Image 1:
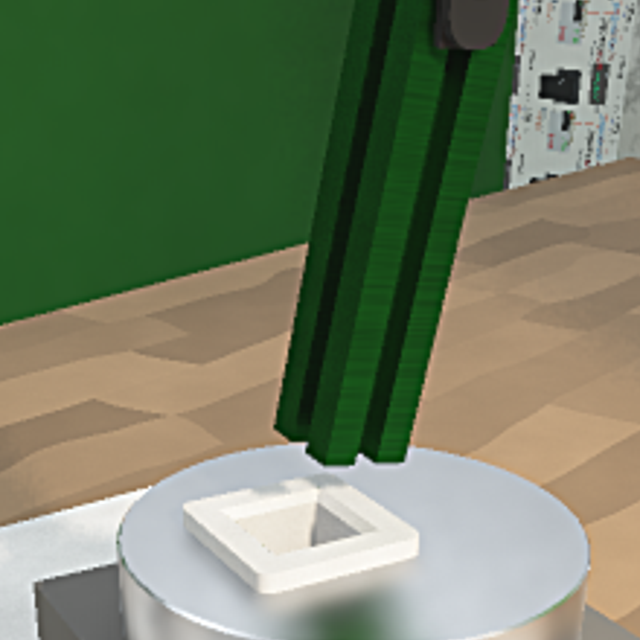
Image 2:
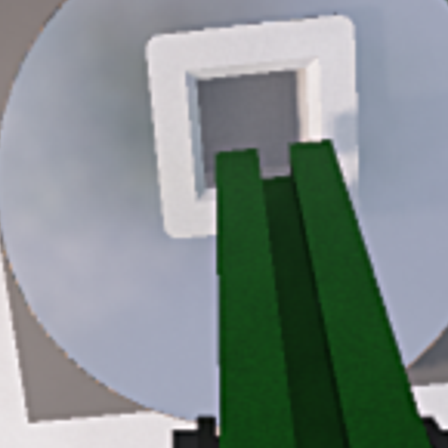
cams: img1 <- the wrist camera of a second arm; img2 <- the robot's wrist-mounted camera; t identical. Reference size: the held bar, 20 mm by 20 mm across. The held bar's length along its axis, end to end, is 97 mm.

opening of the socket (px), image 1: (298, 519)
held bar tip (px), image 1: (338, 445)
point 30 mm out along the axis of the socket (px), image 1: (300, 381)
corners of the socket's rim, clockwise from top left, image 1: (232, 511), (316, 492), (366, 528), (279, 549)
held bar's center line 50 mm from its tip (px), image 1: (391, 200)
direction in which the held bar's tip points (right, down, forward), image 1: [-0.18, 0.87, 0.46]
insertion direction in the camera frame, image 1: [-0.01, 0.87, 0.49]
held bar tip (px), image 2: (277, 200)
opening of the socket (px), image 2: (255, 131)
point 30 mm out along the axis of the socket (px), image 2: (273, 157)
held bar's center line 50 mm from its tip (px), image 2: (298, 335)
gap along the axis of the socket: 13.9 mm
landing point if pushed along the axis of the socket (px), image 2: (269, 185)
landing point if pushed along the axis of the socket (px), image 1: (336, 506)
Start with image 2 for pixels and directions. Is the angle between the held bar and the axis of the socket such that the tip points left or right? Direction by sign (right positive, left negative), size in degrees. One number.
2.7
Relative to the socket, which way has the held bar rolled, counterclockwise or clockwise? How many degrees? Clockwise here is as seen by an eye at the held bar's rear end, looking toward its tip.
counterclockwise, 2.0°
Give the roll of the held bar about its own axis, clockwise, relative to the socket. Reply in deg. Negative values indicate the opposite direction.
-2.0
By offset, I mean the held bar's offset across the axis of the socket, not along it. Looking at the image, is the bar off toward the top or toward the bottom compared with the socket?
It's off toward the bottom of the image.
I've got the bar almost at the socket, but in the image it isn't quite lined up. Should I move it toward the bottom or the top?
top
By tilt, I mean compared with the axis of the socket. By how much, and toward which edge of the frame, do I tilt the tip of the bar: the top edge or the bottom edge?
9.8° toward the bottom edge
